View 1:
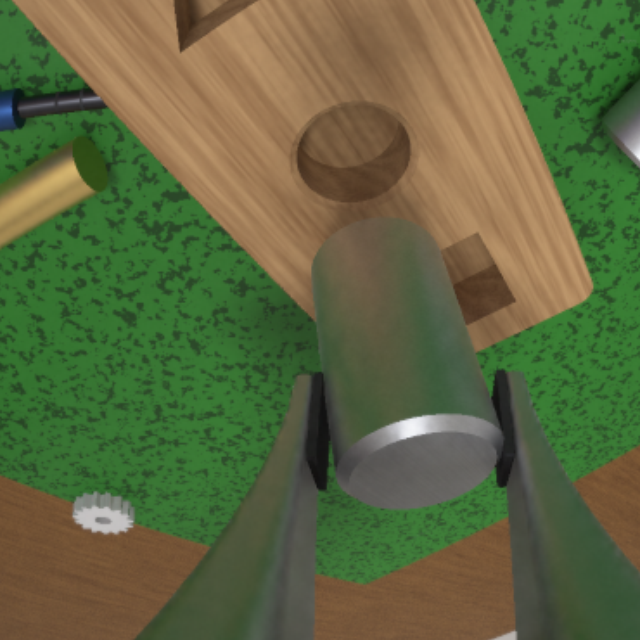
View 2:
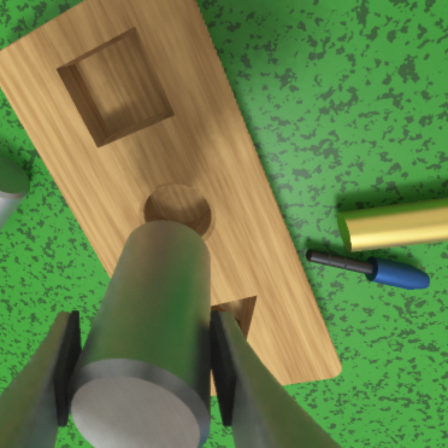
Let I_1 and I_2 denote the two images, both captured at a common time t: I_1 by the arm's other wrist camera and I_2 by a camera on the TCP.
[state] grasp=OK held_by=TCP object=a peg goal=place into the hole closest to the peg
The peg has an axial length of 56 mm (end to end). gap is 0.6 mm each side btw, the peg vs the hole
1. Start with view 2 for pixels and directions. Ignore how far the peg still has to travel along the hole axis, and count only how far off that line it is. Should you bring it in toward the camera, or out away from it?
Out away from it

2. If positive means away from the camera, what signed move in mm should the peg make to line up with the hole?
+6.4 mm
